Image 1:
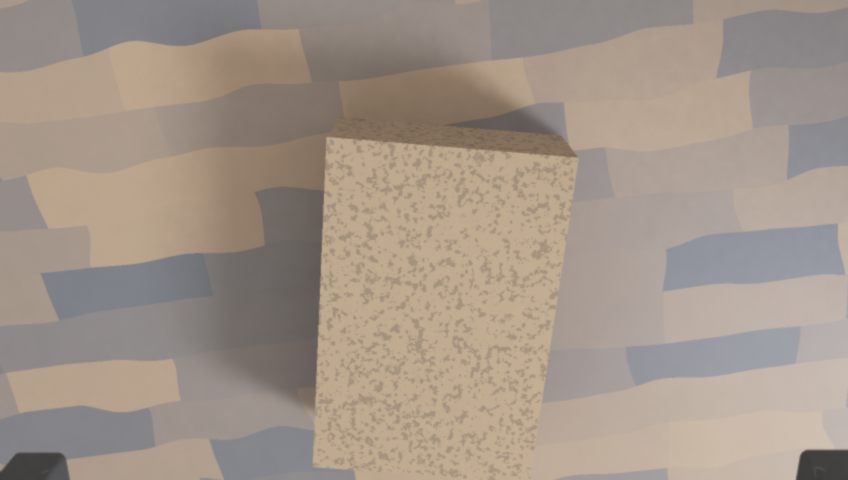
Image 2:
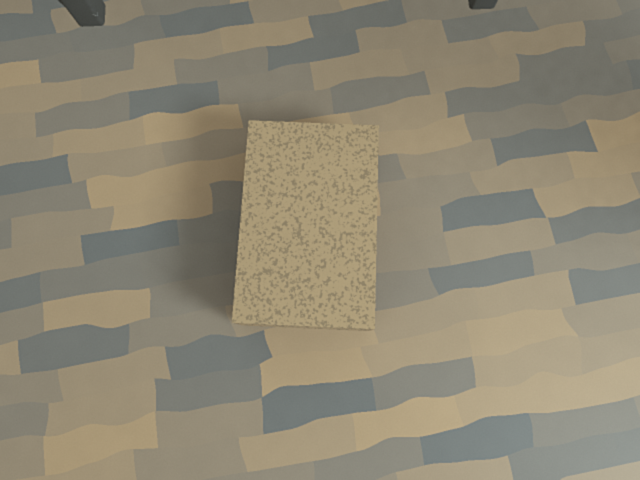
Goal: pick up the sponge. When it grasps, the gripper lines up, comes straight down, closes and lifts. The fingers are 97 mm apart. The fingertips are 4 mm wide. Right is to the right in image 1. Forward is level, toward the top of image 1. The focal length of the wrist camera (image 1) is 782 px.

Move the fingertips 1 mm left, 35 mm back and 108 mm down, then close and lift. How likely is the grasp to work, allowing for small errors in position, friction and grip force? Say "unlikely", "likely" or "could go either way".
could go either way
